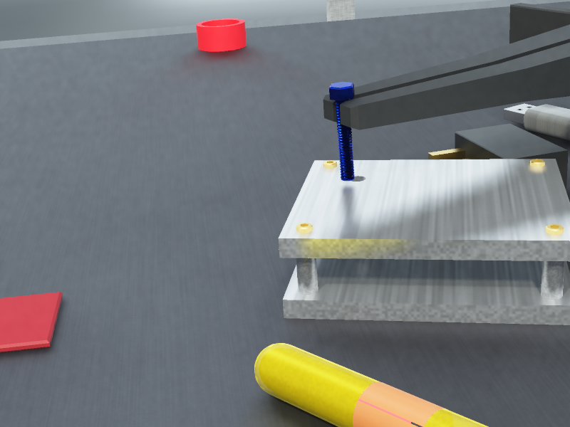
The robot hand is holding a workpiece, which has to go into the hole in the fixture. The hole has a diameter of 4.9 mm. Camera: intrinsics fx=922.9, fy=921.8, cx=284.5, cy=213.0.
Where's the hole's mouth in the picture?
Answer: [357, 178]
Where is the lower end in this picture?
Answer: [347, 178]
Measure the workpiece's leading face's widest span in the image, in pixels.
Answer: 14 px
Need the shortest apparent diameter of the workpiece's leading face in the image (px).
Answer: 5 px
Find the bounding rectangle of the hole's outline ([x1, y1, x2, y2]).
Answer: [348, 175, 365, 181]
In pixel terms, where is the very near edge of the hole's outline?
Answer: [357, 181]
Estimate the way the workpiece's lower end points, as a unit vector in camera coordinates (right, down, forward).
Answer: [0.09, 0.92, 0.38]
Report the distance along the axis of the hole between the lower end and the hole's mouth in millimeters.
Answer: 1 mm
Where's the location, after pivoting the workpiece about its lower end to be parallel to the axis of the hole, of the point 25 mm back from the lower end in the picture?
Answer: [344, 90]
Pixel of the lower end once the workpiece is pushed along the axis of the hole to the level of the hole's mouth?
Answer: [347, 183]
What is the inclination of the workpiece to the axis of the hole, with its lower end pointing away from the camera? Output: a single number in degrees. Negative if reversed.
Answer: 2
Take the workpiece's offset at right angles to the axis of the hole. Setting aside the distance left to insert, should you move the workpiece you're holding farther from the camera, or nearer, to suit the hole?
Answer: Farther
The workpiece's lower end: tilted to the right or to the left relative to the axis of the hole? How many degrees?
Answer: Right, 1°
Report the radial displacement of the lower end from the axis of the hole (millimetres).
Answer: 4 mm
